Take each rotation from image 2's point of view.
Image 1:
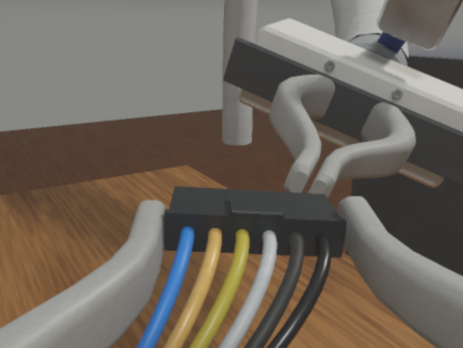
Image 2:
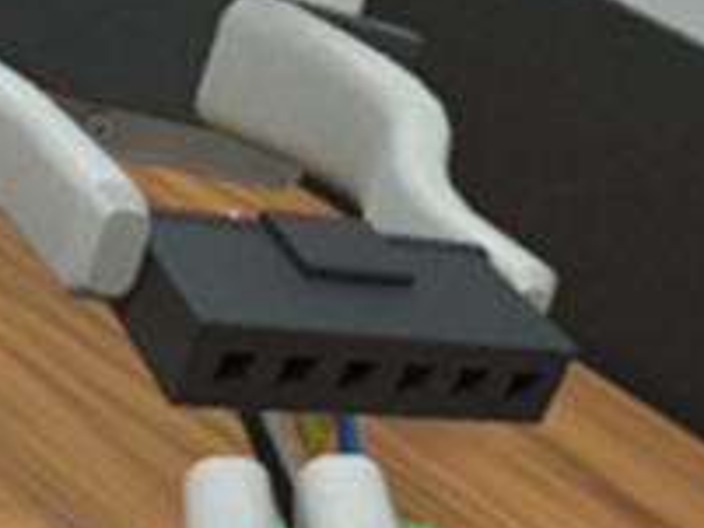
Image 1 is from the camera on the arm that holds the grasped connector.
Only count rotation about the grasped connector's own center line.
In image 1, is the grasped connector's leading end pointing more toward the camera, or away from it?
Away

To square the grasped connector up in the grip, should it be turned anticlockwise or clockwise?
Clockwise
